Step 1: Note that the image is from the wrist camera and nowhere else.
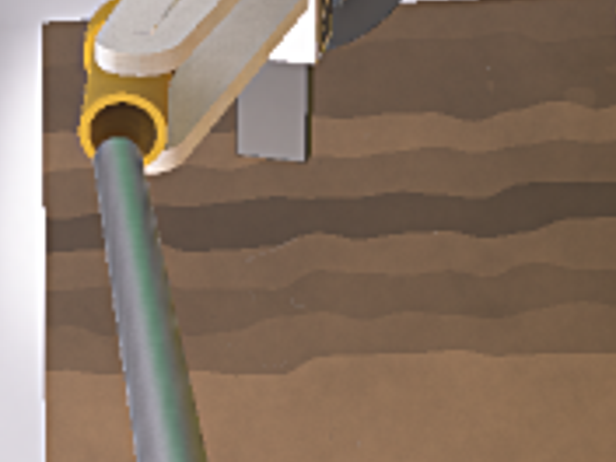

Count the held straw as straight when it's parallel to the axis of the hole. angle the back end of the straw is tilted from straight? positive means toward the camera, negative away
+3°

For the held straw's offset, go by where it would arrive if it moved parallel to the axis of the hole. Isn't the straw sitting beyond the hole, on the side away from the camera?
No

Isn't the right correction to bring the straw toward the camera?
No

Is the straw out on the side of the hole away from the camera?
No

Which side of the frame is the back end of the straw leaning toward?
Right
